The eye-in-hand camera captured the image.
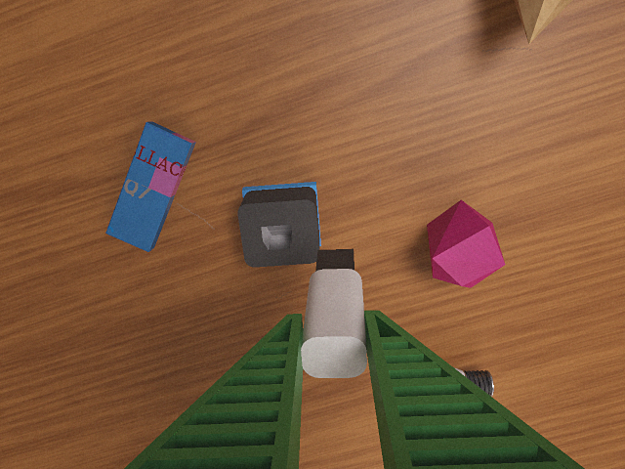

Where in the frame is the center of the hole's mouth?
x=277, y=237
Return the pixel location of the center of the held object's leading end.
x=336, y=262
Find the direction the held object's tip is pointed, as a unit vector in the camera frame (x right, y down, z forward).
[0.06, -0.41, 0.91]
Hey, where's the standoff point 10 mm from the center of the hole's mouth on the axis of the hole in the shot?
x=275, y=246
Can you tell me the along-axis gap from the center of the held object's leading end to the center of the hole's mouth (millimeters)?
39 mm
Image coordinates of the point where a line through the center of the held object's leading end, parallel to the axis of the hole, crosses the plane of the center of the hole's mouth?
x=333, y=225
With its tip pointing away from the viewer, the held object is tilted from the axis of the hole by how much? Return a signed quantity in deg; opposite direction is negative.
-1.6
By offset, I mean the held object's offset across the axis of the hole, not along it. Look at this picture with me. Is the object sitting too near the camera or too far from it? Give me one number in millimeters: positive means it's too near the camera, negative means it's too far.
+8 mm
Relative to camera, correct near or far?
Far
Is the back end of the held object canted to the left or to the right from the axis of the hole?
left
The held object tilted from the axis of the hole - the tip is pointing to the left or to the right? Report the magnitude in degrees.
right, 2.6°
